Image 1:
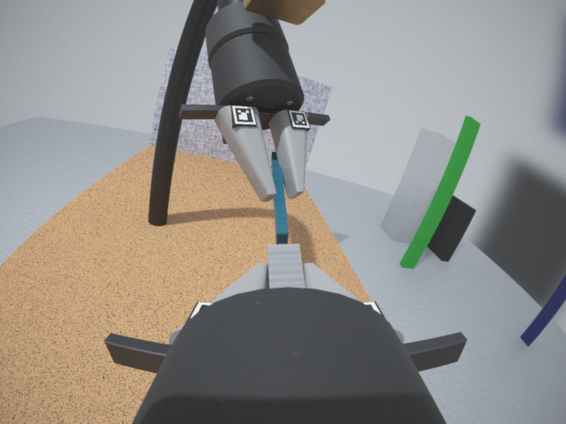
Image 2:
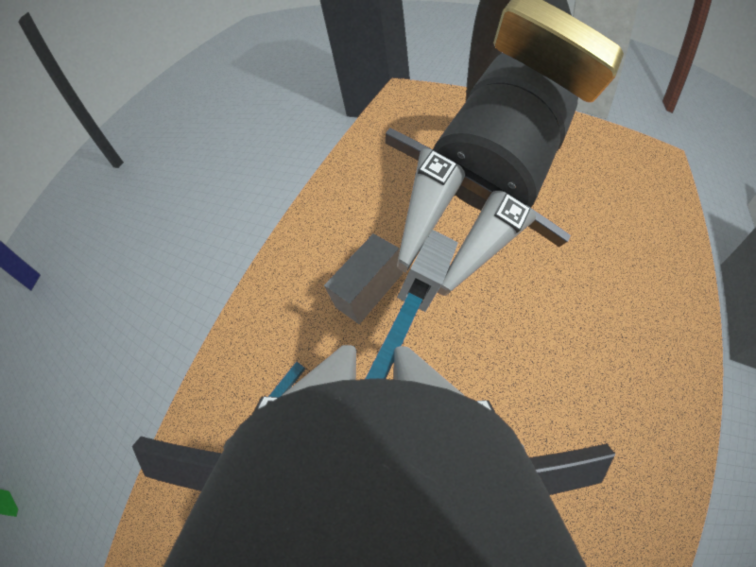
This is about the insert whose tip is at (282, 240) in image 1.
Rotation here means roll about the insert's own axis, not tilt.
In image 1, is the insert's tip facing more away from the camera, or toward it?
Toward
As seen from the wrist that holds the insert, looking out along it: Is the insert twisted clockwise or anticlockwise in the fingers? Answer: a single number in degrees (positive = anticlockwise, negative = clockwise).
-15
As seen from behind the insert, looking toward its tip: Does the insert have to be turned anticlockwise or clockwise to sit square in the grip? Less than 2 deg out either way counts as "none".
Anticlockwise
